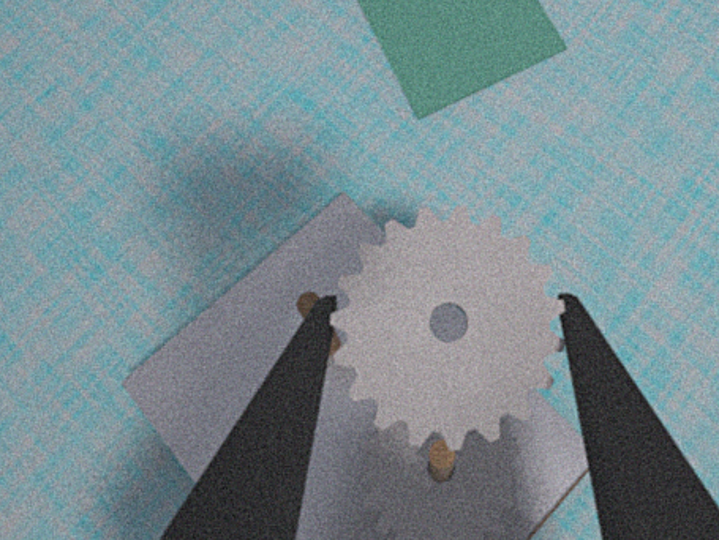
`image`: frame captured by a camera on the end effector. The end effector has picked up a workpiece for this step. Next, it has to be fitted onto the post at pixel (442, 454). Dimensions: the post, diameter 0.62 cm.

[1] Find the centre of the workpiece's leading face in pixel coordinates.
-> (447, 323)

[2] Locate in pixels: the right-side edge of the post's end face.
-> (455, 454)

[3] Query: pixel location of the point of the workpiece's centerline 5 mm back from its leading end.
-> (448, 322)

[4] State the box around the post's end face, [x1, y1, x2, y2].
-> [429, 440, 455, 468]

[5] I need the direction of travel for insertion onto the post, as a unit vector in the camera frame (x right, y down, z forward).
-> [-0.02, 0.49, 0.87]

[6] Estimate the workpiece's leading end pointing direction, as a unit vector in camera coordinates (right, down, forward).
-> [-0.03, 0.30, 0.95]

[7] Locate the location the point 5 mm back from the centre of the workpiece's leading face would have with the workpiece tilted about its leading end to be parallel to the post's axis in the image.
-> (448, 317)

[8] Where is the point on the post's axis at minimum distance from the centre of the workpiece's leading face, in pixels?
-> (443, 435)

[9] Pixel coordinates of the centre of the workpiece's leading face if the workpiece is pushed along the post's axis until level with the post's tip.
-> (445, 359)

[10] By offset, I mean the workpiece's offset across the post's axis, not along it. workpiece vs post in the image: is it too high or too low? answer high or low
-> high

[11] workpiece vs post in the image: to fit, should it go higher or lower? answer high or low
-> low

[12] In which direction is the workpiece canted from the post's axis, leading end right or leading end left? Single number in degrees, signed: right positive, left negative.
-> 0

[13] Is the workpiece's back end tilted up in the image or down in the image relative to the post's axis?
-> Down

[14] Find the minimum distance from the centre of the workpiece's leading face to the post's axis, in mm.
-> 21.6

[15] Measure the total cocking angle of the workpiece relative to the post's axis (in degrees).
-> 11
